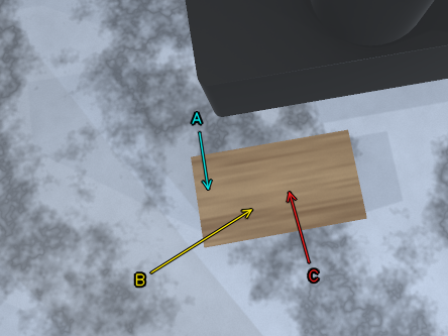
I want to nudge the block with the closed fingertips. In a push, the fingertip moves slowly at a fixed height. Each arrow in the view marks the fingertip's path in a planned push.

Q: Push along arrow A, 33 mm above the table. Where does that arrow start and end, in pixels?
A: From (199, 132) to (208, 188)

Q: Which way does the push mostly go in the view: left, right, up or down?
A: down

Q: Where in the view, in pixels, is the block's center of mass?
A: (276, 192)

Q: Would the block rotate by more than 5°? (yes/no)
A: yes
